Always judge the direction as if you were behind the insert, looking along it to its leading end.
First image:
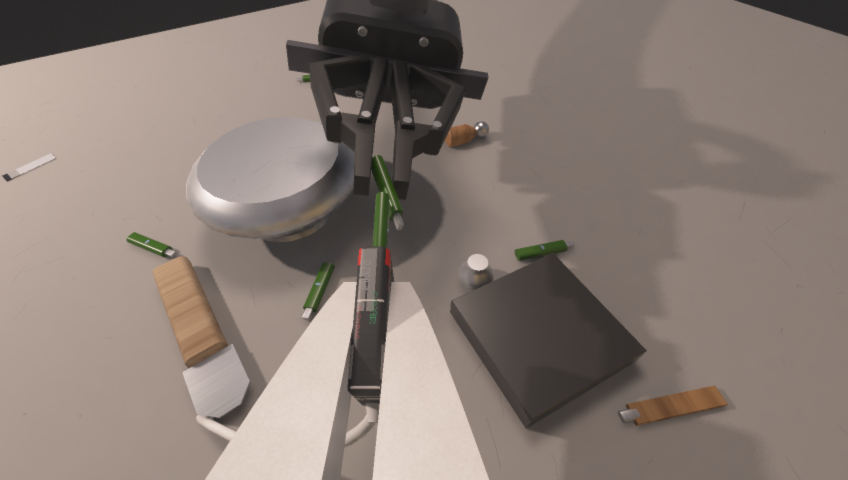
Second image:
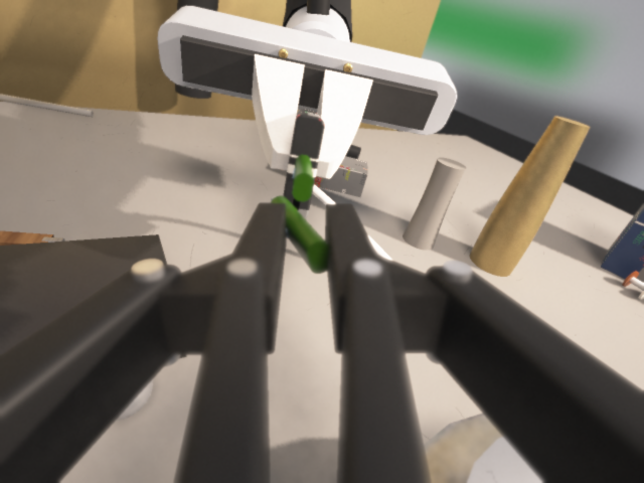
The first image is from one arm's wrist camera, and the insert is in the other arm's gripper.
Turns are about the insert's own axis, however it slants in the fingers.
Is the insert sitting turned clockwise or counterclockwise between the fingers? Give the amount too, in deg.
counterclockwise, 13°
